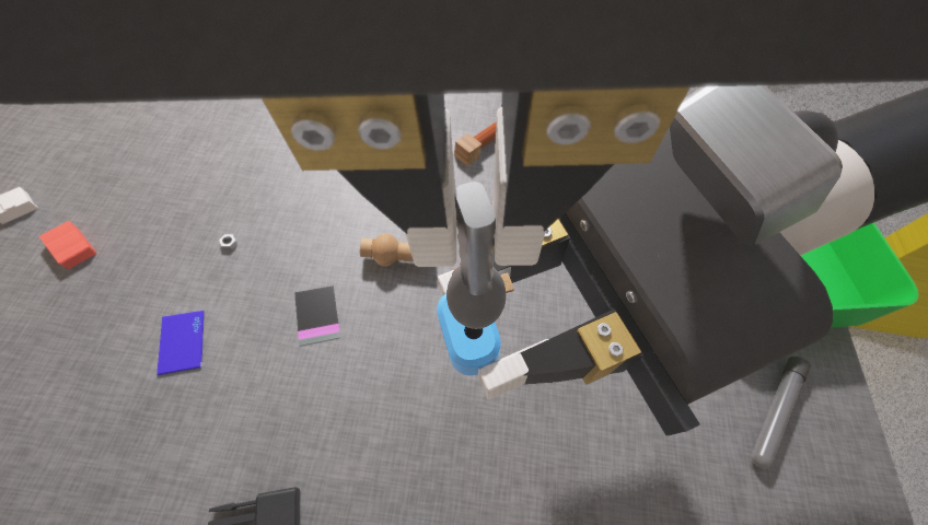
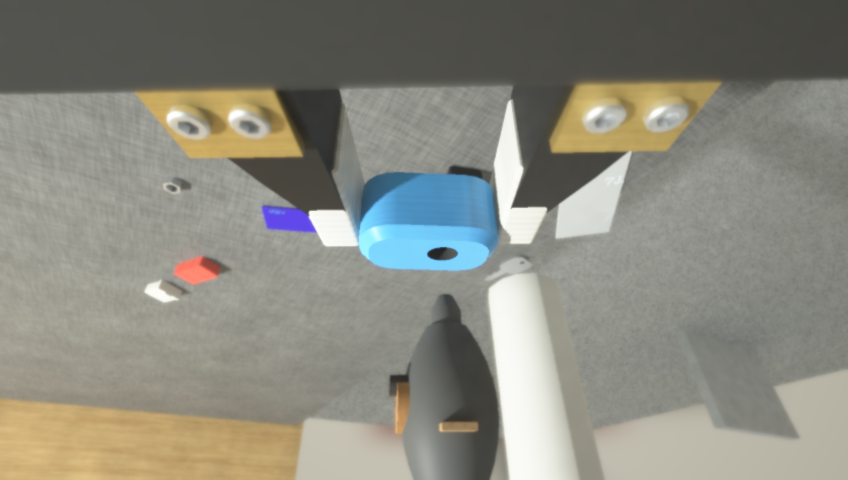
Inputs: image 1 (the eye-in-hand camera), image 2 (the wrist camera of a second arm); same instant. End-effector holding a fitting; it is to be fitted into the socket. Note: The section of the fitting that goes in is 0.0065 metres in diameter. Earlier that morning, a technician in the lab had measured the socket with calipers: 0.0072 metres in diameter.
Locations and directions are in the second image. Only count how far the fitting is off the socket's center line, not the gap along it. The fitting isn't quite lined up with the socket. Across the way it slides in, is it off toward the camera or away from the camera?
toward
